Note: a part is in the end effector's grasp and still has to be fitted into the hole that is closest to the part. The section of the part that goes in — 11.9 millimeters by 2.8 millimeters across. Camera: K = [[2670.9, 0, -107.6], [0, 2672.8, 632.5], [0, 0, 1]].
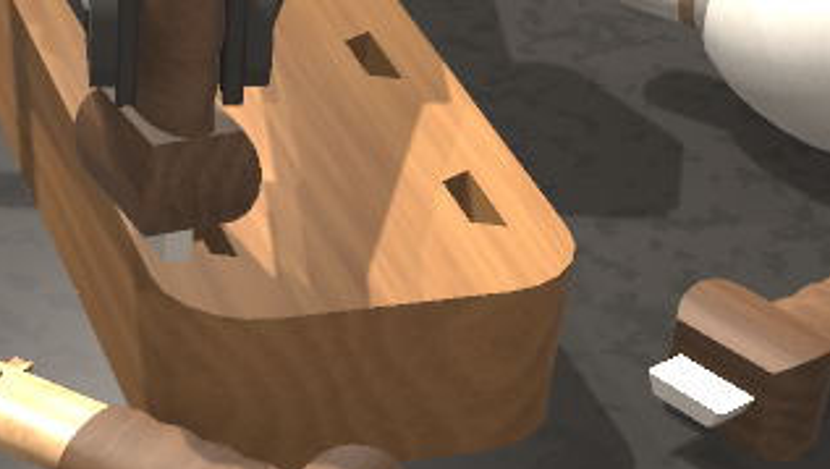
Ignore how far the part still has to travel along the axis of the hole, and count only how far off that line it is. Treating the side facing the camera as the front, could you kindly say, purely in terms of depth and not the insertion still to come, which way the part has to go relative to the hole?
Toward the back
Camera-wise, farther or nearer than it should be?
Nearer
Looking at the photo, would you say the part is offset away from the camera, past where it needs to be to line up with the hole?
No
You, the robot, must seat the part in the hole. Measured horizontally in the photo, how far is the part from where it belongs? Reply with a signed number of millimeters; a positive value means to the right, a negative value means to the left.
-5.7 mm
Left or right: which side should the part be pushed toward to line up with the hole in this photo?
right
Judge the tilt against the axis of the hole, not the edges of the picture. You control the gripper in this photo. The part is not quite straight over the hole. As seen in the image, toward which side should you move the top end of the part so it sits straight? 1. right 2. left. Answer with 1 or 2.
2
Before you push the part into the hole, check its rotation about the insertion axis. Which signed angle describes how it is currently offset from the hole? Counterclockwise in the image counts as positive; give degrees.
+10°
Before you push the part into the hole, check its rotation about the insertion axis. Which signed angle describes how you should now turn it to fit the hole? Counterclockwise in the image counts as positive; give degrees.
-10°
